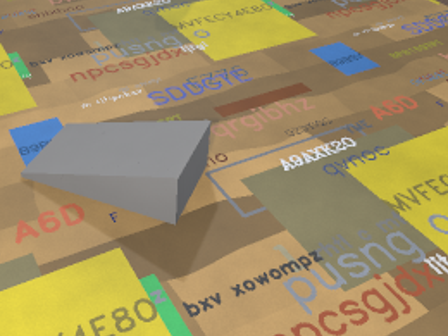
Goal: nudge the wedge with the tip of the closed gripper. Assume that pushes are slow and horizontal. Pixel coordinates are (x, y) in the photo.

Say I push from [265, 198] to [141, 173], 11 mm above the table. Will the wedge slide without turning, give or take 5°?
No
